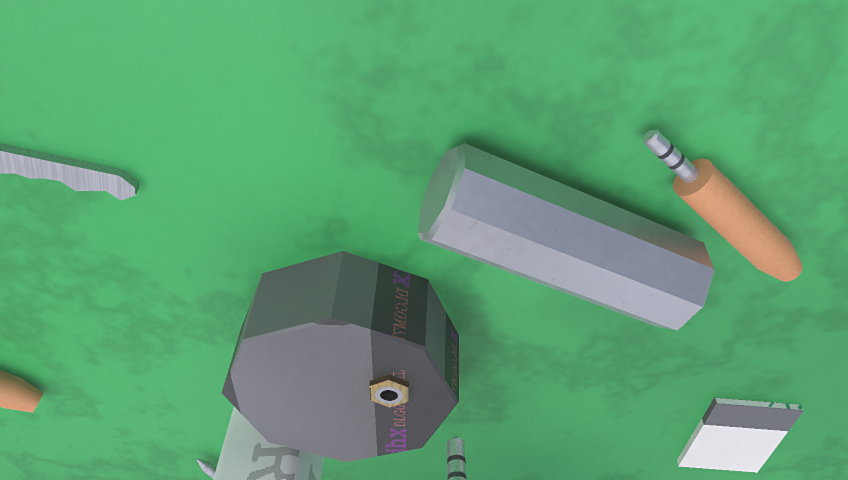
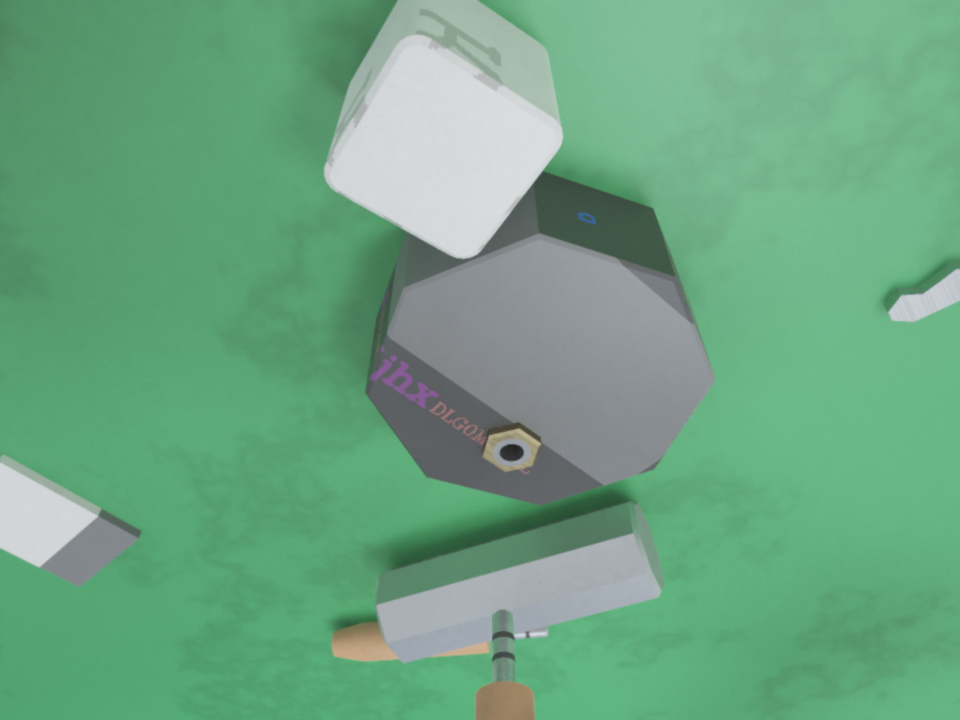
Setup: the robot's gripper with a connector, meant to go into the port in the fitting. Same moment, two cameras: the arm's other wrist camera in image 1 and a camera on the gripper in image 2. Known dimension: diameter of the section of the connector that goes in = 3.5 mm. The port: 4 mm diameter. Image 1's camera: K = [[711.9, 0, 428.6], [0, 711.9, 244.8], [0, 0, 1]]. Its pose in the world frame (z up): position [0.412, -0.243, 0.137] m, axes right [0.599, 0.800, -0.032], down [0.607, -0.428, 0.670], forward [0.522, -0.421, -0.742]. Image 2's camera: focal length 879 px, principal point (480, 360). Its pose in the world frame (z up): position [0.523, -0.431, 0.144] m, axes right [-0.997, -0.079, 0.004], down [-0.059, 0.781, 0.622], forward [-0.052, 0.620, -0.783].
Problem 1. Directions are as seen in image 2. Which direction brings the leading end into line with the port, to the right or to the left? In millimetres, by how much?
2.4 mm right
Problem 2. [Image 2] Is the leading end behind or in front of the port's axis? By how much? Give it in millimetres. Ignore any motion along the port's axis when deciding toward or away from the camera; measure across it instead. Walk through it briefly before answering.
Image 2: leading end at (502, 613), port at (511, 452)
Image 1: leading end at (455, 440), port at (389, 395)
Let g be the gap along the axis, d the offset away from image 2's camera, and s the offset to the right in image 2
s ≈ -2.4 mm
In image 2 it looks 25.5 mm out along the axis: 0.7 g + 0.71 d + 0.01 s = 25.5
In image 1 it looks 7.6 mm out along the axis: 0.81 g - 0.44 d - 0.38 s = 7.6
Solving: g = 18.1 mm, d = 18.1 mm
=> 18.1 mm behind
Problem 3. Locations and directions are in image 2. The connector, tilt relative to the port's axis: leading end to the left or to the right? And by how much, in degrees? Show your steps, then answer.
Leading end at (502, 613)
10 mm back along its center line: (504, 671)
If it were straight, that would be at (504, 670)
The difference has a component of 0.4 px to the left
At about 6.63 px/mm, that's 0.4 / 6.63 = 0.1 mm
Its rear end leans asin(0.1 / 10) = 1° that way, so its leading end points to the right
=> 1° right
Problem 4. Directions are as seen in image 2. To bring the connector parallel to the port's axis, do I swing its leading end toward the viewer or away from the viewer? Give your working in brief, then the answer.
If it were straight, the connector would be seen about 55° from end-on
It's seen about 57° from end-on
Its rear end leans 57 - 55 = 2° away from the viewer, so its leading end points toward the viewer
=> Away
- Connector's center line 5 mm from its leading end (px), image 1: (456, 463)
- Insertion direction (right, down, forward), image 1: [0.03, -0.67, 0.74]
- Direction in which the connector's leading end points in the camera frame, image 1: [0.00, -0.65, 0.76]
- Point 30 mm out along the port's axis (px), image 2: (518, 607)
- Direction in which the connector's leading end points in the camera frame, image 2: [0.00, -0.65, 0.76]
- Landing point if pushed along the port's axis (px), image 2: (500, 526)
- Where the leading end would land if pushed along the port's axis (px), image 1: (456, 366)
